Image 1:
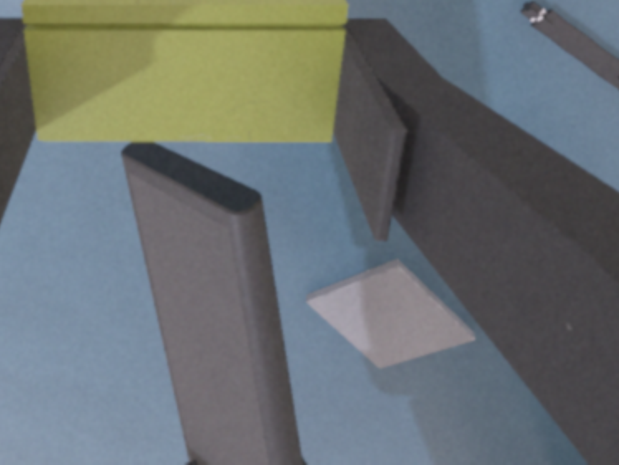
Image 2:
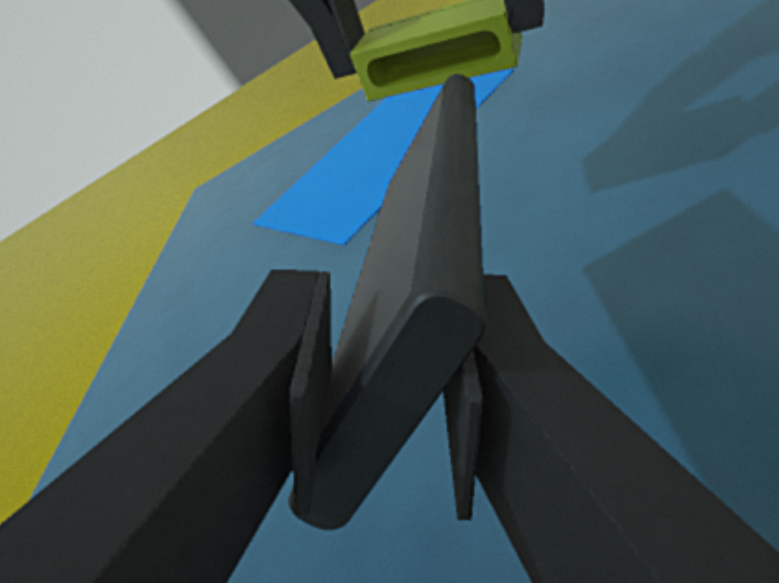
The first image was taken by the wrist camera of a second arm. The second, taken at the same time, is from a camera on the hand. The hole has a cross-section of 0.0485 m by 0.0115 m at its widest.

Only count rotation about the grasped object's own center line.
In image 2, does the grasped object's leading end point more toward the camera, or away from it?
away
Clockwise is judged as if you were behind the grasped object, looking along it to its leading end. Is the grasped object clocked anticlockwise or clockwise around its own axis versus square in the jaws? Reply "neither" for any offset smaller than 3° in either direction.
clockwise
